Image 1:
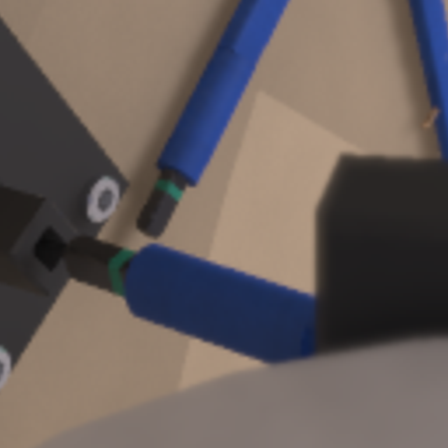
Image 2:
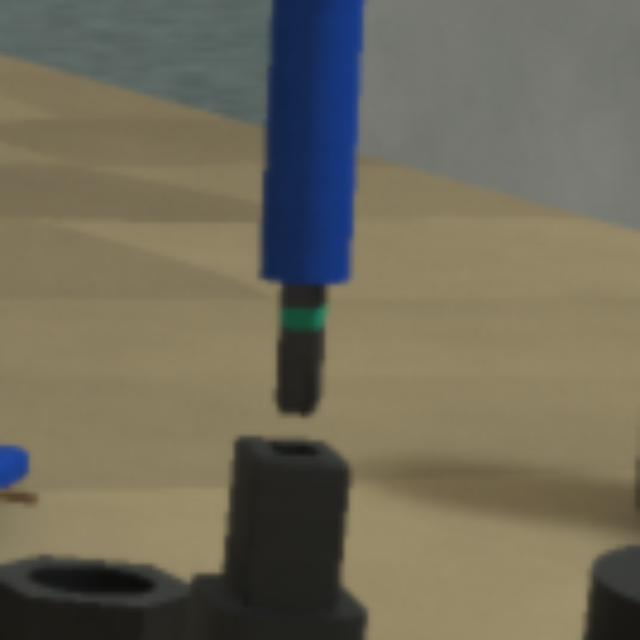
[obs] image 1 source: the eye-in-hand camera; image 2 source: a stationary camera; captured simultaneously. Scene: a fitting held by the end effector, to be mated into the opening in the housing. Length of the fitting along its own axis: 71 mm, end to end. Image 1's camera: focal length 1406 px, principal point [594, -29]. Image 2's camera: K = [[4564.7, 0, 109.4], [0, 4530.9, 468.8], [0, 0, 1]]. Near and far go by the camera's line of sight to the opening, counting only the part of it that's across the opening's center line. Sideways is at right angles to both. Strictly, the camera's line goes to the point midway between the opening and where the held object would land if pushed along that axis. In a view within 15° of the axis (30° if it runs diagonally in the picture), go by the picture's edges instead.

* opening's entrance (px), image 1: [50, 248]
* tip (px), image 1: [72, 255]
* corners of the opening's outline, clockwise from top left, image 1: [48, 223], [69, 246], [51, 274], [30, 251]
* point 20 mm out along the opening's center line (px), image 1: [226, 300]
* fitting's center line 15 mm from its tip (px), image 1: [199, 298]
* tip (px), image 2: [298, 411]
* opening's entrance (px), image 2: [293, 449]
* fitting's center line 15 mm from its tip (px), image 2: [308, 189]
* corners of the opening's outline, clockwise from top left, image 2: [264, 441], [308, 443], [322, 456], [277, 454]
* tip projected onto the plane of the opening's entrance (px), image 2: [294, 449]
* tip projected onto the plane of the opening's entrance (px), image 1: [50, 248]

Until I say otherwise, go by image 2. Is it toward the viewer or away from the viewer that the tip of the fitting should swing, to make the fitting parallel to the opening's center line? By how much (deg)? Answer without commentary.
0°

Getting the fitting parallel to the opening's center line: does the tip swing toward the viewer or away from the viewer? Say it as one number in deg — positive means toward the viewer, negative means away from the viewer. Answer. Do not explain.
0

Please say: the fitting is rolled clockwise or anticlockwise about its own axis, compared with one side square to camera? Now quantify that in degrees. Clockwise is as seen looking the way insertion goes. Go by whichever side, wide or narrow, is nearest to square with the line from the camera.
Can't tell exactly from this view: probably between 40° clockwise and 3° clockwise. I'd look again from closer, or from another side.

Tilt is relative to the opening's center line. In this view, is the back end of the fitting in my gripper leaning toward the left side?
Yes

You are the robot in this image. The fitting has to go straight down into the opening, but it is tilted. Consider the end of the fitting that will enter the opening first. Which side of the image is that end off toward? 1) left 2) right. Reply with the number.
2

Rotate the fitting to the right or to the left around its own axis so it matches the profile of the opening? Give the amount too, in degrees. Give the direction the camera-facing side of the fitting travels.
21° right

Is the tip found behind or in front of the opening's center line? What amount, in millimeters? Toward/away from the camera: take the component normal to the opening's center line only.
0 mm

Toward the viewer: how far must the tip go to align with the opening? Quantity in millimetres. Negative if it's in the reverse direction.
0
